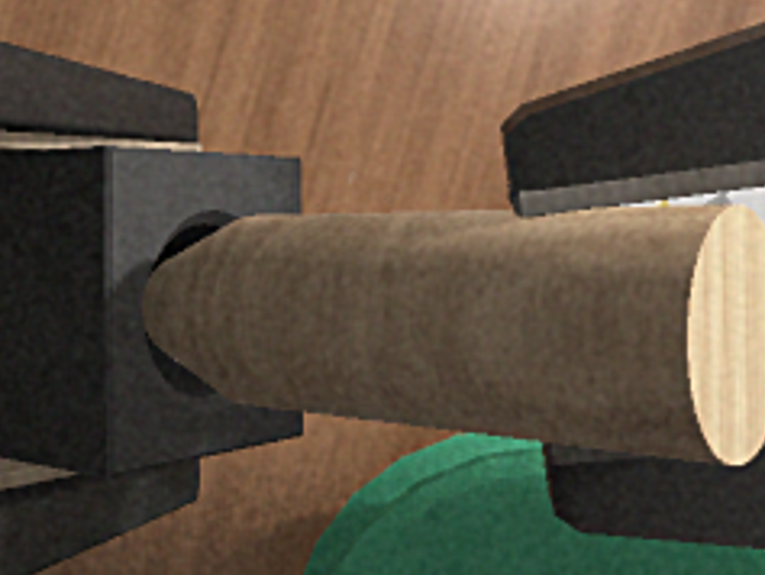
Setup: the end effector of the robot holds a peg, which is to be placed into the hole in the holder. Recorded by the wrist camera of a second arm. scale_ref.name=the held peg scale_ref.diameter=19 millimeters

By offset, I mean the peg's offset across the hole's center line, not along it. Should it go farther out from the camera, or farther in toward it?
Farther out from the camera, 7 mm.
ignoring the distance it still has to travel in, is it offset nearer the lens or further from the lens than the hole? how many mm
nearer the lens, 7 mm
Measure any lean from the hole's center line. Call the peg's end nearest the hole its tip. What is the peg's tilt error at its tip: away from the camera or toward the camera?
The tip is off by 2° away from the camera.
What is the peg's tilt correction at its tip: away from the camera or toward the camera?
The tip needs 2° toward the camera.
